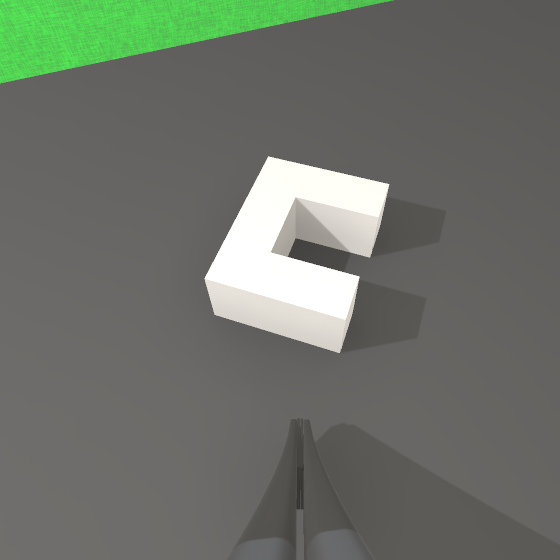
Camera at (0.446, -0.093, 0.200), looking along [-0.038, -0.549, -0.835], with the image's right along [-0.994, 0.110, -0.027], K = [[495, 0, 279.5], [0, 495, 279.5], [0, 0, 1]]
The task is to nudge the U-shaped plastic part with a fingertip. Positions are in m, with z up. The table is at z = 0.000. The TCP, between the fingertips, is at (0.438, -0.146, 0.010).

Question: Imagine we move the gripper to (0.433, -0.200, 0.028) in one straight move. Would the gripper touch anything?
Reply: Yes
